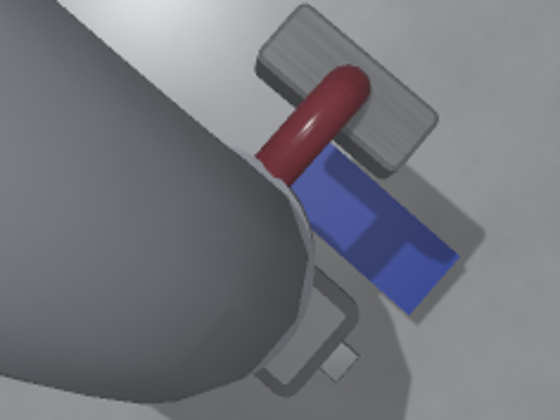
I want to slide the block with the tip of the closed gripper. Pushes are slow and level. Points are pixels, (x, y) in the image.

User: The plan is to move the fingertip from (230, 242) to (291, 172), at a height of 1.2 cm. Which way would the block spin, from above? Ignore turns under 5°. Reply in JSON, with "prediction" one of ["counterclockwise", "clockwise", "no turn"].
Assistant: {"prediction": "clockwise"}
